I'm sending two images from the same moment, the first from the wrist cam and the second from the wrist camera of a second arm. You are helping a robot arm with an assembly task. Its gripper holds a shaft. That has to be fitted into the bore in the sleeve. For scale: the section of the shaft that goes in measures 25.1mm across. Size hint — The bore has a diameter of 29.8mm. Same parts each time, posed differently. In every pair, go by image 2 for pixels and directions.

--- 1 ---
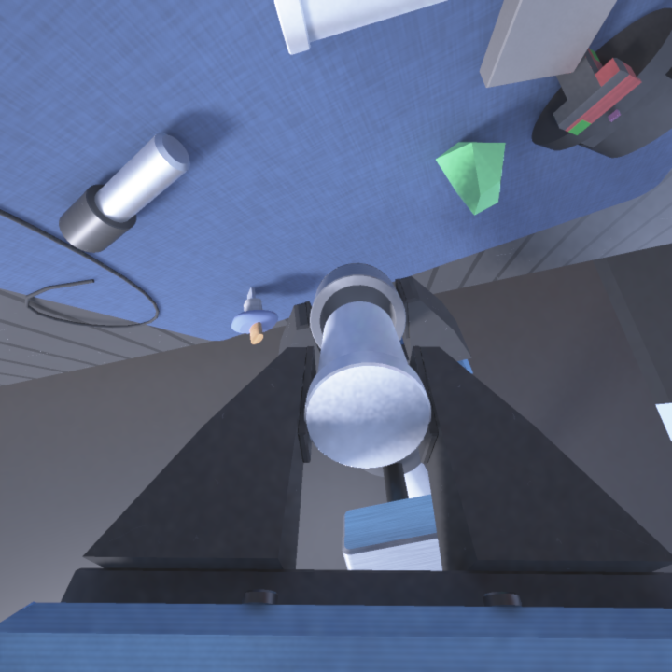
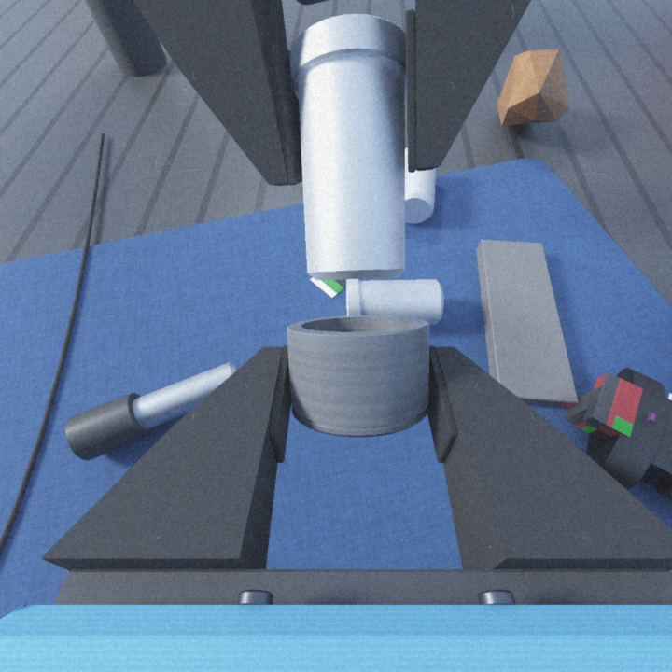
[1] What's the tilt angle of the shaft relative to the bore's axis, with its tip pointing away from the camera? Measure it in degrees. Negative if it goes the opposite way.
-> 0.0

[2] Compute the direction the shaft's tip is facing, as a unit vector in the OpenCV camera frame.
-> [0.03, 0.98, 0.18]

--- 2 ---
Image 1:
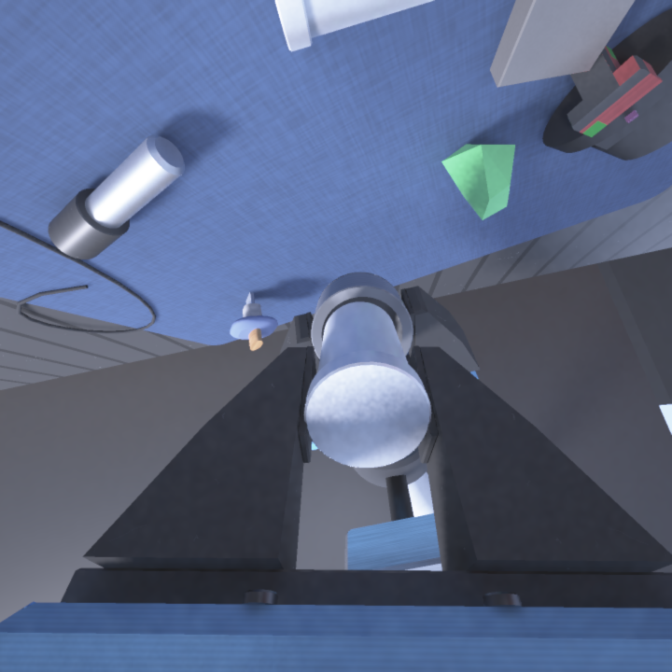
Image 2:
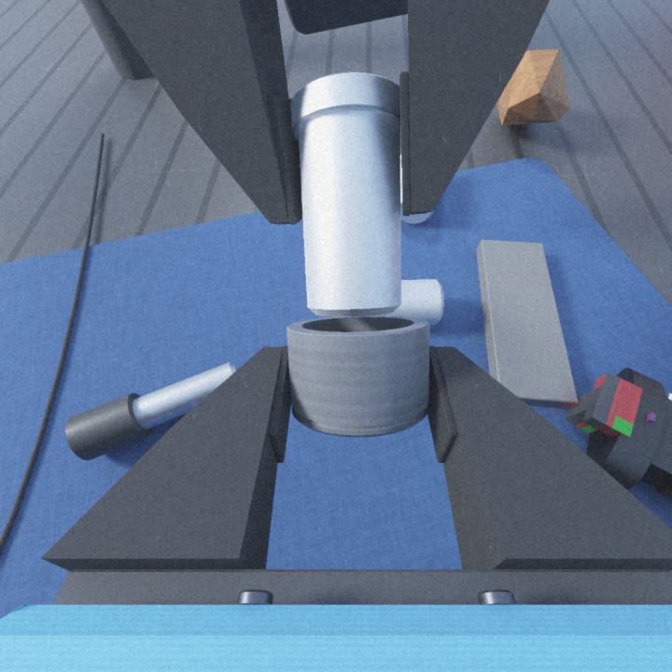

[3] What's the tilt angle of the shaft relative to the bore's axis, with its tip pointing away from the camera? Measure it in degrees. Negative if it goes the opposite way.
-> -0.4

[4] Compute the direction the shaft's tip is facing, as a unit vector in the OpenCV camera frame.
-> [0.04, 0.98, 0.17]
